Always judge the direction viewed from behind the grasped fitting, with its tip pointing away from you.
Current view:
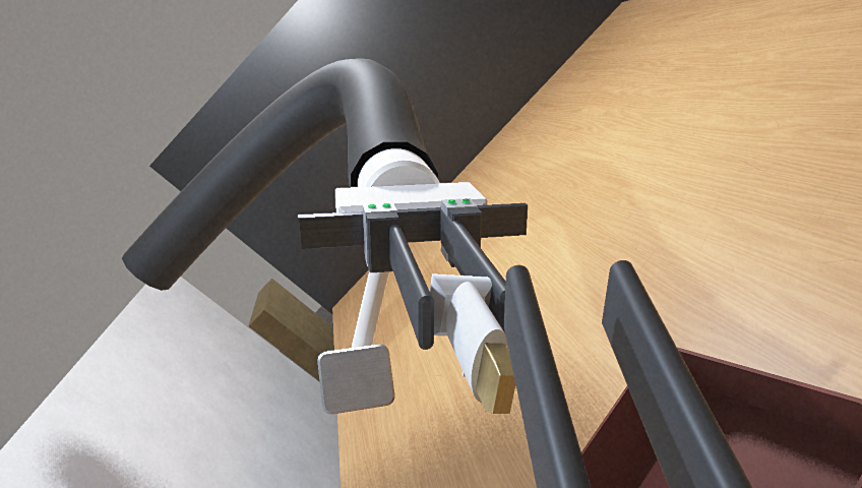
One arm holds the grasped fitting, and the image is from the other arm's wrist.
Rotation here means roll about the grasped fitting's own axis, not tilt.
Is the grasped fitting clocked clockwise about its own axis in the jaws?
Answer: No
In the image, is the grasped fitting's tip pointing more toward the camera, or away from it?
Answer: Toward
